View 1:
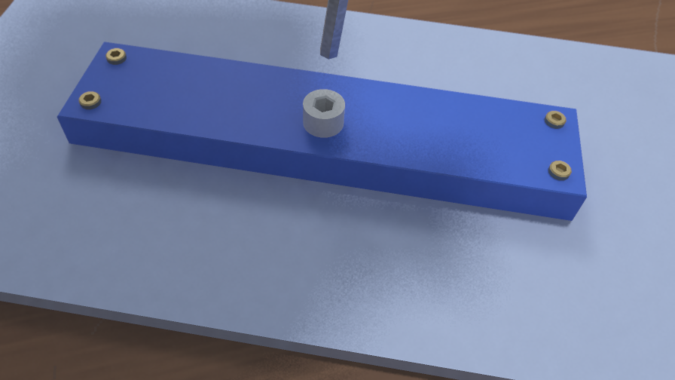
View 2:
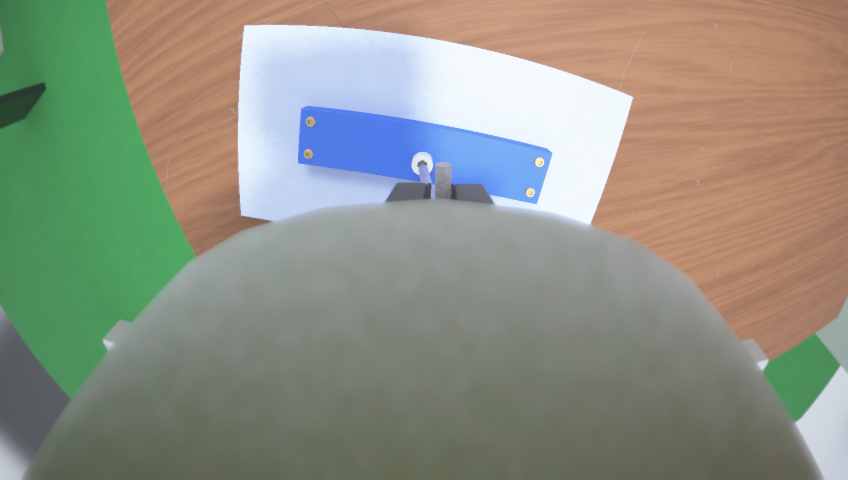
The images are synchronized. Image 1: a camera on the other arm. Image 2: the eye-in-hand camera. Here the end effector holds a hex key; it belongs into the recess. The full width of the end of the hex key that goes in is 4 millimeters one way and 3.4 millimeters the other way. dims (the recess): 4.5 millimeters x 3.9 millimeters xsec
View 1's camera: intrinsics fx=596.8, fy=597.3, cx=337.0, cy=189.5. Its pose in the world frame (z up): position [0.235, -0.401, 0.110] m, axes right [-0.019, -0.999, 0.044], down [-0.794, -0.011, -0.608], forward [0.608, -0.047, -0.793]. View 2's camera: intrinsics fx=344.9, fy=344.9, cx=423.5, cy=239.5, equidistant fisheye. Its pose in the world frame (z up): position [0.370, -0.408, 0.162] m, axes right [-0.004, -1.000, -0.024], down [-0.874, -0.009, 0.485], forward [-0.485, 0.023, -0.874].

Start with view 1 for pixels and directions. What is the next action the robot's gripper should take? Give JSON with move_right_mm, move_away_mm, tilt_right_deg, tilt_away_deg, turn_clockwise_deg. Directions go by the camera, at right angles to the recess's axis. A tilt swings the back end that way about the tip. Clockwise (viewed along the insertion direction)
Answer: {"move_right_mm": -0.5, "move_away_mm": -2.2, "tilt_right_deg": -6, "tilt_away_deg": 1, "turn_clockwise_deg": 10}
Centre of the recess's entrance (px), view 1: (324, 103)
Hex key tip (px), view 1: (328, 53)
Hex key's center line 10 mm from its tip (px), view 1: (335, 12)
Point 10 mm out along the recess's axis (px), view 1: (325, 68)
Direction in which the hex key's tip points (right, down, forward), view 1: [-0.15, 0.59, 0.80]
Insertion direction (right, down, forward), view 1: [-0.04, 0.61, 0.79]
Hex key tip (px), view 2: (422, 168)
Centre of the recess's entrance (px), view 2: (422, 165)
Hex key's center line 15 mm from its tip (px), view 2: (426, 182)
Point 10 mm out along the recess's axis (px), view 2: (421, 172)
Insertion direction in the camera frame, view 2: [0.02, -0.49, 0.87]
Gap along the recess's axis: 11.9 mm
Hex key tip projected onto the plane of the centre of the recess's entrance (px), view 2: (423, 160)
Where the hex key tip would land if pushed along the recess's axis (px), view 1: (326, 96)
